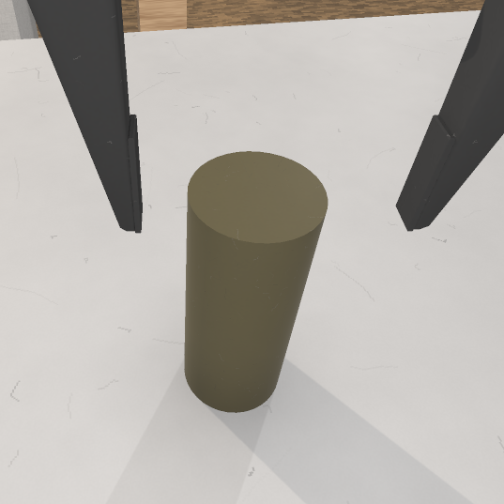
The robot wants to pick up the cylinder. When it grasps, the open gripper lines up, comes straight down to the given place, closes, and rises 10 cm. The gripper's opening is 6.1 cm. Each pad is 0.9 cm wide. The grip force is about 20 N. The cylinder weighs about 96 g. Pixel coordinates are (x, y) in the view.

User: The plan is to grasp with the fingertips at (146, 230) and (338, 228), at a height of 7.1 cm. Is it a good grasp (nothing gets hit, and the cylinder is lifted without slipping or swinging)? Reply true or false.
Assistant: true
